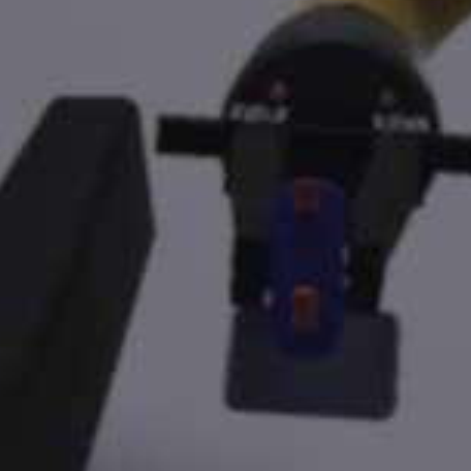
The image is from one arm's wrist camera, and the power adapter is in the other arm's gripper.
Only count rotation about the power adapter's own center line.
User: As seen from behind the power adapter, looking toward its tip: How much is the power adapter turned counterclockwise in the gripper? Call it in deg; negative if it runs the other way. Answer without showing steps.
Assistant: -3.4

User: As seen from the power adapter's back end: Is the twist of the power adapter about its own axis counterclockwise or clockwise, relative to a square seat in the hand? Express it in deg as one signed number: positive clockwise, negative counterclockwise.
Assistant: 3.4

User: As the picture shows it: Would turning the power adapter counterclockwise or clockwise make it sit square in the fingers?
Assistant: Clockwise
